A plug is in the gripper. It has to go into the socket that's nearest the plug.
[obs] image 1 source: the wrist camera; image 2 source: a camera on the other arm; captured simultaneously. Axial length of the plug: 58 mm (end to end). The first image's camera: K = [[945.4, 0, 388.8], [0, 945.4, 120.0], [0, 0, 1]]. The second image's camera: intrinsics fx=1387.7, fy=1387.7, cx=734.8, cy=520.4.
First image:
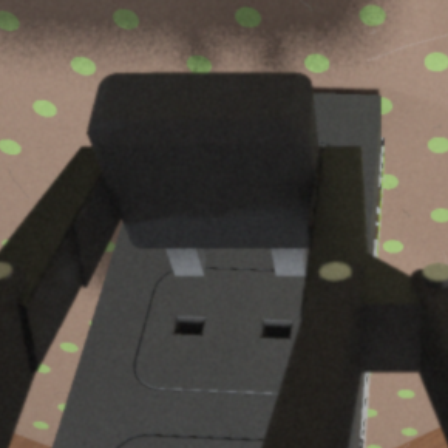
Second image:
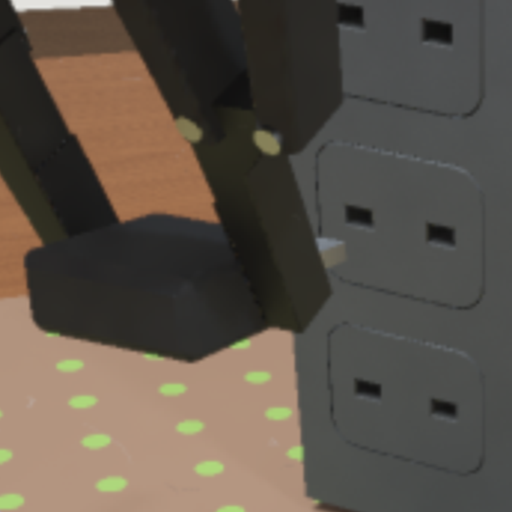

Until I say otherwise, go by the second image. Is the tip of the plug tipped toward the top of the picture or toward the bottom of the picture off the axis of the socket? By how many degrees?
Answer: 5° down
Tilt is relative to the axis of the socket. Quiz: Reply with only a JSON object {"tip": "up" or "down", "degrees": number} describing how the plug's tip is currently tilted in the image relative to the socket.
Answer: {"tip": "down", "degrees": 5}
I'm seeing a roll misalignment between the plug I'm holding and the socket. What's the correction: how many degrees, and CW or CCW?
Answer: 3° CW
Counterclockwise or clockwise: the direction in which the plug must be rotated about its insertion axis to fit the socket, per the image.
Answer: clockwise
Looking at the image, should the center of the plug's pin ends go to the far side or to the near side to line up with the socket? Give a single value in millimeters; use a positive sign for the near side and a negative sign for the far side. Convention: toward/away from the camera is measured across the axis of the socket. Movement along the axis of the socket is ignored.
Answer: 2.0
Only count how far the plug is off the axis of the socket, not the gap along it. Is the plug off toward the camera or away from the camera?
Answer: away from the camera
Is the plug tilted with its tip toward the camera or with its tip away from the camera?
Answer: It's tilted 3° with its tip away from the camera.
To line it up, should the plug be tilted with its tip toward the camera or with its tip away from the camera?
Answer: Tilt it 3° with its tip toward the camera.
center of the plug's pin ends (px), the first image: (241, 268)
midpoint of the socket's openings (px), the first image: (232, 327)
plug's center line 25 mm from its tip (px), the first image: (225, 205)
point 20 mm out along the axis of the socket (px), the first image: (222, 280)
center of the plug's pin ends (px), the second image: (290, 240)
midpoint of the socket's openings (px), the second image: (399, 226)
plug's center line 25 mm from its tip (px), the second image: (217, 267)
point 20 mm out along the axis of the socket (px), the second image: (354, 253)
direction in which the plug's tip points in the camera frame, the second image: [0.31, -0.39, 0.87]
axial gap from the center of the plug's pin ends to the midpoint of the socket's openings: 33.8 mm
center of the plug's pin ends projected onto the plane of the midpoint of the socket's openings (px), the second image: (372, 195)
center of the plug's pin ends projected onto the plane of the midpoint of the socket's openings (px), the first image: (256, 350)
